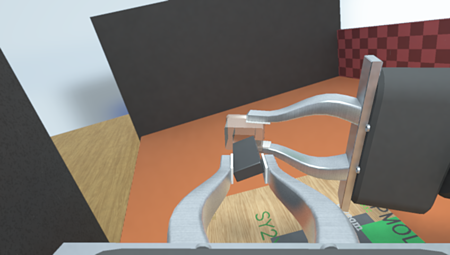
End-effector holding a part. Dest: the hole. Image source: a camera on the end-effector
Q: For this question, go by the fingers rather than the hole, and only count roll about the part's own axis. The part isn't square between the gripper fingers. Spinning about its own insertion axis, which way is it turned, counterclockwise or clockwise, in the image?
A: counterclockwise

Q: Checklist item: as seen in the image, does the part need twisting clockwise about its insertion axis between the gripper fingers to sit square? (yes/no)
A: Yes

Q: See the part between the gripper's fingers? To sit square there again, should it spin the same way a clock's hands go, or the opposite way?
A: It should spin the same way as a clock's hands, by 22°.

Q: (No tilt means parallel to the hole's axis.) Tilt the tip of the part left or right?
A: Right

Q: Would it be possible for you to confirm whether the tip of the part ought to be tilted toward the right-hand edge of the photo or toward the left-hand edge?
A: It ought to be tilted toward the right-hand edge.

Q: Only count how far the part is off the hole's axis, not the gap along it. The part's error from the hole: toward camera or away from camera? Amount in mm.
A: Toward camera, 1.6 mm.

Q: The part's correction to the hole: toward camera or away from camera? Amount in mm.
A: Away from camera, 1.6 mm.

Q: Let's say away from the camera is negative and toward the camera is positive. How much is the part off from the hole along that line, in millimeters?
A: +1.6 mm

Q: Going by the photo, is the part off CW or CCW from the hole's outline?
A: It's off 22° CCW.

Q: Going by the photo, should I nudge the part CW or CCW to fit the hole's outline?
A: Nudge it 22° CW.

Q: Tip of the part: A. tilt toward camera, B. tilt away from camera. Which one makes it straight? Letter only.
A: A
